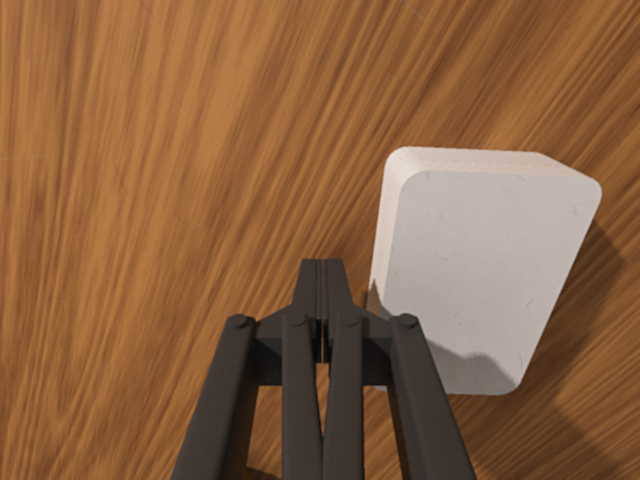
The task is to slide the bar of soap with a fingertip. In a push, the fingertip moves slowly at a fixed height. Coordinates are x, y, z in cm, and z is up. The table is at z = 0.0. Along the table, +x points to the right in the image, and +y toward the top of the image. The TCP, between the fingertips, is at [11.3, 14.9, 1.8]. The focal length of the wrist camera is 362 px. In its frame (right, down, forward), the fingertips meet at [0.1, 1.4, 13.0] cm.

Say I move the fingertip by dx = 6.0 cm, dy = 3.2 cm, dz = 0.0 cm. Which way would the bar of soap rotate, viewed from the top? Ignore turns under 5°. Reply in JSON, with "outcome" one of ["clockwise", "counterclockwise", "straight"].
{"outcome": "clockwise"}

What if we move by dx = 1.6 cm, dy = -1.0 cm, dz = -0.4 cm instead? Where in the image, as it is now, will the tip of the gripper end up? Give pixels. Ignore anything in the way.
[362, 296]

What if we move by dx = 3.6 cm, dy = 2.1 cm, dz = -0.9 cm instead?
[424, 214]

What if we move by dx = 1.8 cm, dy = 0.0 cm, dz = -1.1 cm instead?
[367, 263]

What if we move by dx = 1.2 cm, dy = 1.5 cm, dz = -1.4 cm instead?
[355, 225]
